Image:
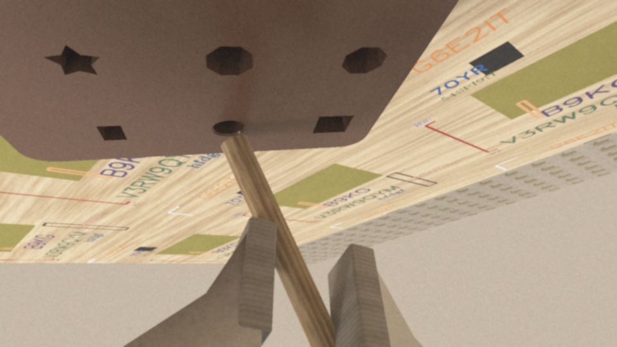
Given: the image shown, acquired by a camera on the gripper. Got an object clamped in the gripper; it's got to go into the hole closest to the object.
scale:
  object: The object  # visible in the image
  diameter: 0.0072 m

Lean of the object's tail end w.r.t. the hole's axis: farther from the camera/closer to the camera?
farther
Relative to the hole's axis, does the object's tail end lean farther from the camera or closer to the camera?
farther
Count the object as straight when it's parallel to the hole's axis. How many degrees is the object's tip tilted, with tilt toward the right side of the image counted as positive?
-18°
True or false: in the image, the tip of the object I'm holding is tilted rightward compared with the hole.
False
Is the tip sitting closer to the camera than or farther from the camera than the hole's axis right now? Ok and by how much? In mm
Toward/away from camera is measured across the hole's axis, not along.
1.6 mm farther
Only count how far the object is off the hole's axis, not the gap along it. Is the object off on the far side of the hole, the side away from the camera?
Yes
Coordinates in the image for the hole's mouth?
(228, 128)
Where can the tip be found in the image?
(233, 141)
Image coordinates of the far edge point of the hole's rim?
(229, 135)
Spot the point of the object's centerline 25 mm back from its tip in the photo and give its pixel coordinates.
(273, 227)
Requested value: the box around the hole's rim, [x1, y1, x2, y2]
[213, 121, 243, 135]
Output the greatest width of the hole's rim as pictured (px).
30
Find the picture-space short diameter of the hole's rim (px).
14
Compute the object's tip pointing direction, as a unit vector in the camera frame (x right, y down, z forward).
[-0.43, -0.88, 0.20]
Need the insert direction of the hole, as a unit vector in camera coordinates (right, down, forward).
[-0.14, -0.93, 0.35]
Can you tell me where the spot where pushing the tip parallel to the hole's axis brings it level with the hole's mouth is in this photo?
(232, 131)
